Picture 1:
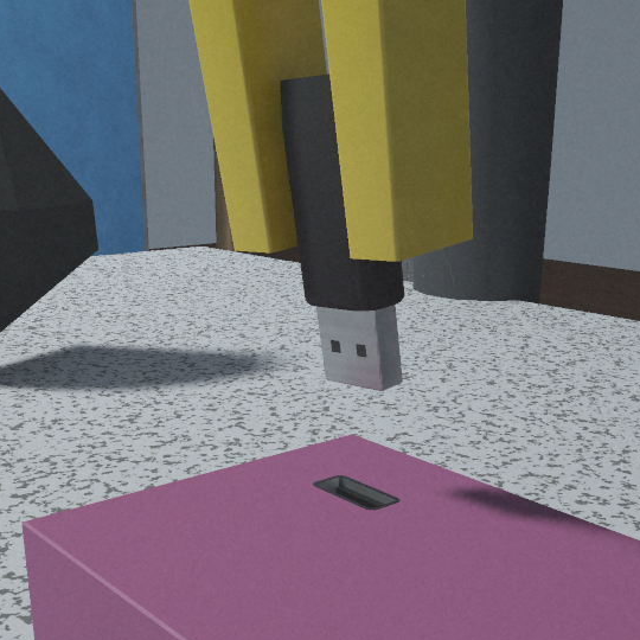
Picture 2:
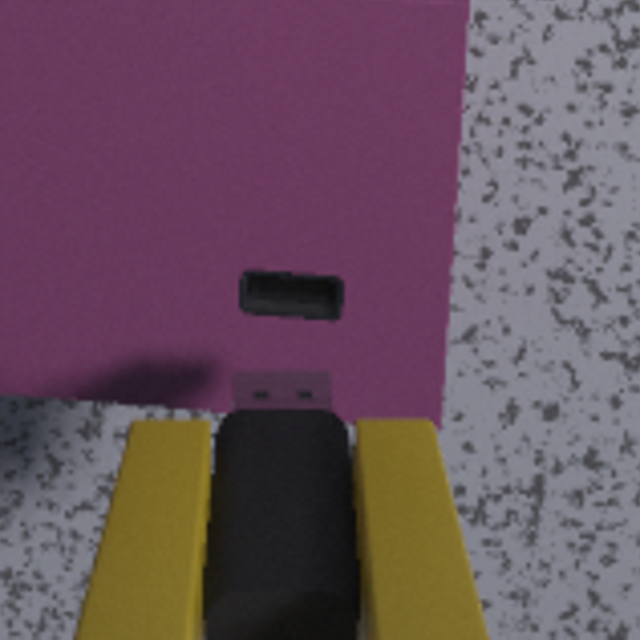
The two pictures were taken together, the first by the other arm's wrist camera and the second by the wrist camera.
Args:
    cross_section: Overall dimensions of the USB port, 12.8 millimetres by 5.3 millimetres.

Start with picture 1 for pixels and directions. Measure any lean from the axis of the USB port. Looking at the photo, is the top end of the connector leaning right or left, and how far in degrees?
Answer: Left, 8°

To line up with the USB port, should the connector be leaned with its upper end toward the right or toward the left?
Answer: Its upper end should be leaned toward the right.

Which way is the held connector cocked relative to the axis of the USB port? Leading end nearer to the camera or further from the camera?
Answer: Further

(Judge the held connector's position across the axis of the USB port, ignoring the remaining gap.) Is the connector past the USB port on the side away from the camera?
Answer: Yes

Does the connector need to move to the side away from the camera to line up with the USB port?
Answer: No
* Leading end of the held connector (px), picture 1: (363, 381)
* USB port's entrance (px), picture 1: (355, 492)
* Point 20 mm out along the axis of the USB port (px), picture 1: (358, 364)
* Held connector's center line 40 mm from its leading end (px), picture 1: (330, 91)
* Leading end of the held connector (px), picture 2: (282, 386)
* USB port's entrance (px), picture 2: (291, 295)
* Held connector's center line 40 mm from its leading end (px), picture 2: (281, 618)
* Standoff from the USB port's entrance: 17.2 mm
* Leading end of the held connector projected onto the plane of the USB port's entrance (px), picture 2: (291, 303)
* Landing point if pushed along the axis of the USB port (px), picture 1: (360, 490)
